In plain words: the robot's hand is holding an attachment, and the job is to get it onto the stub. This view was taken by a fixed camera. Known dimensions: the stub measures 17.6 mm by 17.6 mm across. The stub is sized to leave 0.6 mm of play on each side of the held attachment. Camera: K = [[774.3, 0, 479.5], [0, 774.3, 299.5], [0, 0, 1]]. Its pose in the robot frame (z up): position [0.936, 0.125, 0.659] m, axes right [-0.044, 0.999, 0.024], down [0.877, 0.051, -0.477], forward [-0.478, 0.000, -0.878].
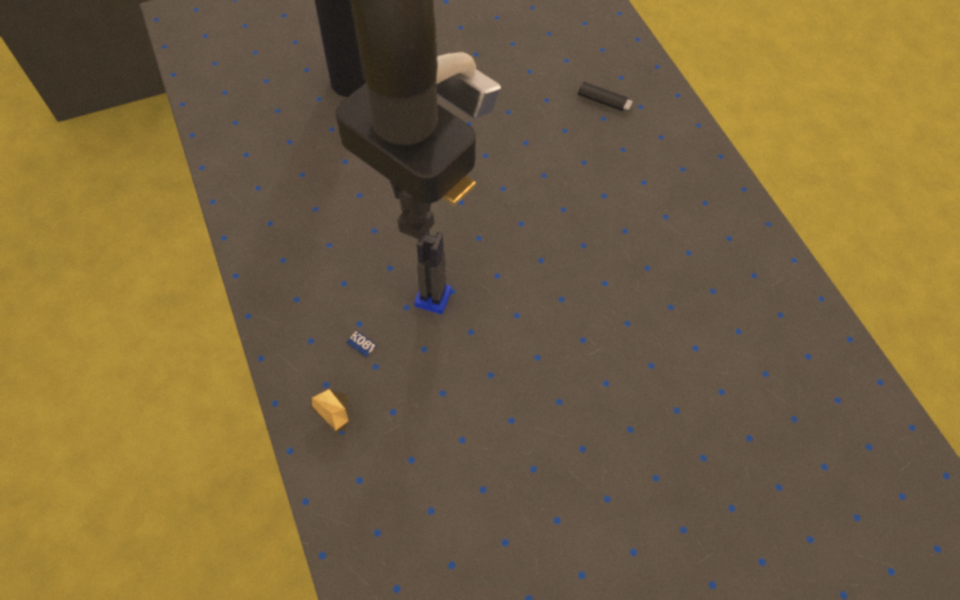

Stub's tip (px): [429, 237]
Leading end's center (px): [417, 226]
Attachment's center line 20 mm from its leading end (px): [413, 210]
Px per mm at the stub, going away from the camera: 1.0
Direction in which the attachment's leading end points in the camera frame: [0.07, 0.59, 0.80]
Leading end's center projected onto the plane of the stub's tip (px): [417, 236]

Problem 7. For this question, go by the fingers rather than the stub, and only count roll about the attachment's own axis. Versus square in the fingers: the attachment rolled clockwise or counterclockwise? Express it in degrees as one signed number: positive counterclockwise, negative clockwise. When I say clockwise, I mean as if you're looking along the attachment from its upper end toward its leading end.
+10

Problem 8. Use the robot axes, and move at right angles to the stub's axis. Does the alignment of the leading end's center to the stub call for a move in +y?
Yes

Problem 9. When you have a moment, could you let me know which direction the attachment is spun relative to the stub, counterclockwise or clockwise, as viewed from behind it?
Clockwise

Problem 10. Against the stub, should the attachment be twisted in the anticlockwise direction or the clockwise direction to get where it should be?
anticlockwise

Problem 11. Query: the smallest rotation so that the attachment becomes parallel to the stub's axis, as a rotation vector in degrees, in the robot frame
[-5, 7, 0]

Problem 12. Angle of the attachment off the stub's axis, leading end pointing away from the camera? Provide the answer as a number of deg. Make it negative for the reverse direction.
-8

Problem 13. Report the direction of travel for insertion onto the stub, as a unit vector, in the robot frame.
[0.00, 0.00, -1.00]
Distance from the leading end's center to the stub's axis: 10 mm
